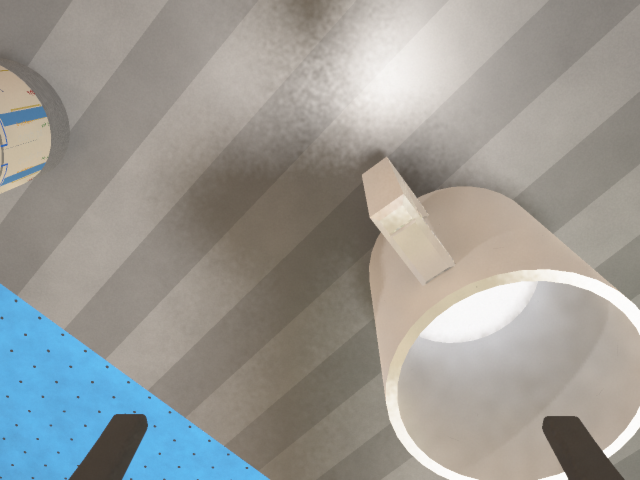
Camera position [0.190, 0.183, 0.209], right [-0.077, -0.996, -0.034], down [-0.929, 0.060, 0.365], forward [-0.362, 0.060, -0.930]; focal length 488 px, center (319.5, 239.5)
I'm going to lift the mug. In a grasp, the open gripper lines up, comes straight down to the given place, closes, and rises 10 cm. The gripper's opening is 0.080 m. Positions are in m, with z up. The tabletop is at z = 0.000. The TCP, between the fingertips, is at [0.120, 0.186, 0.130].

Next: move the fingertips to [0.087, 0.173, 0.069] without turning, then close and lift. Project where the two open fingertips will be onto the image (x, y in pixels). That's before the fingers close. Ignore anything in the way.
[268, 368] and [503, 368]

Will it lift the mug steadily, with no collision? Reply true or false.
true
